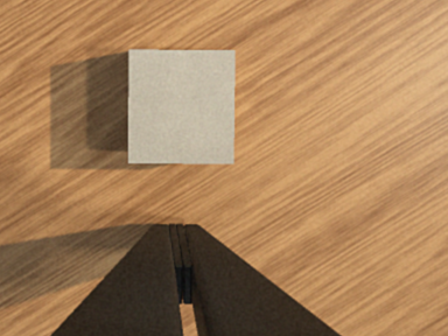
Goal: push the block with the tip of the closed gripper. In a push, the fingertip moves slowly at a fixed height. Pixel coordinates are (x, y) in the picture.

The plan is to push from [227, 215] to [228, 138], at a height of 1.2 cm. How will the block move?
It slides, and turns counterclockwise by about 15° (seen from above).
